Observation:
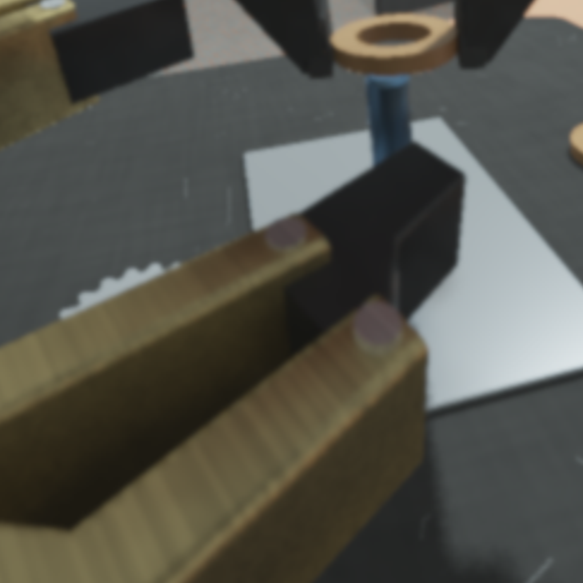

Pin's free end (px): x=386, y=73
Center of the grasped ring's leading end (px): x=394, y=52
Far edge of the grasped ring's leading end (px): x=392, y=33
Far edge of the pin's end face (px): x=386, y=67
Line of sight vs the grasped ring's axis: 69.4°
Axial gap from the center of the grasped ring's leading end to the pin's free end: 5.2 mm
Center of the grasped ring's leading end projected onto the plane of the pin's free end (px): x=396, y=73
